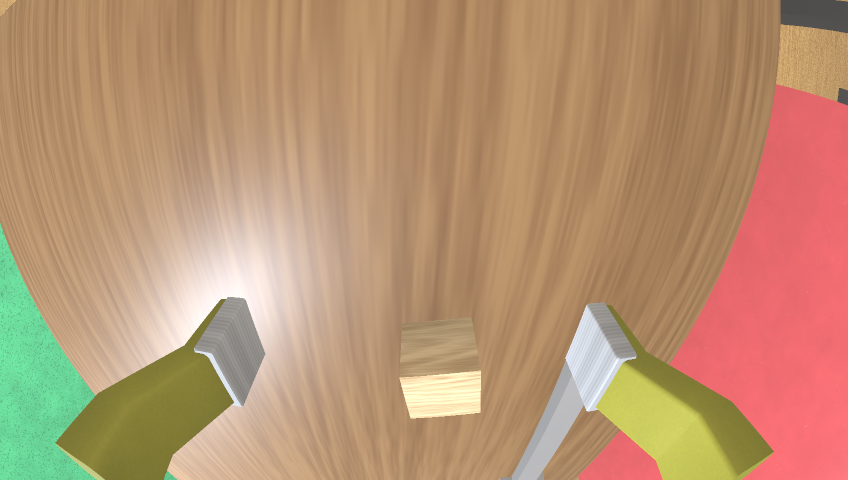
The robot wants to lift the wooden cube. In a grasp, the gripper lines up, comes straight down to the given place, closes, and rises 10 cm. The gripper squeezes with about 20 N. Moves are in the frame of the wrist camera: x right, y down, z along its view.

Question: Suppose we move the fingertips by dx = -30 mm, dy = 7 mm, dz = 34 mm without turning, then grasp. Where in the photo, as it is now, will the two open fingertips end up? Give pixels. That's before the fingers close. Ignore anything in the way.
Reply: [234, 319] and [470, 331]

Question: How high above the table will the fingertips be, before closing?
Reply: 11 mm

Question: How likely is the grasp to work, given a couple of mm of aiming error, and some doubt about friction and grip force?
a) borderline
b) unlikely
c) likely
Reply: b

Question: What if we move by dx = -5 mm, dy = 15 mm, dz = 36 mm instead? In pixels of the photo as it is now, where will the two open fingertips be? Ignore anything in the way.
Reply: [286, 341] and [526, 345]

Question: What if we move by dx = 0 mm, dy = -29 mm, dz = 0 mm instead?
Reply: [252, 238] and [578, 243]

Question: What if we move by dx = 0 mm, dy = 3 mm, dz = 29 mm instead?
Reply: [289, 317] and [545, 321]

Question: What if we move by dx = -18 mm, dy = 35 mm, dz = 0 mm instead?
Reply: [226, 412] and [514, 430]

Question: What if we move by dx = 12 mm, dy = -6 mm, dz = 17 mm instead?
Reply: [307, 301] and [585, 302]
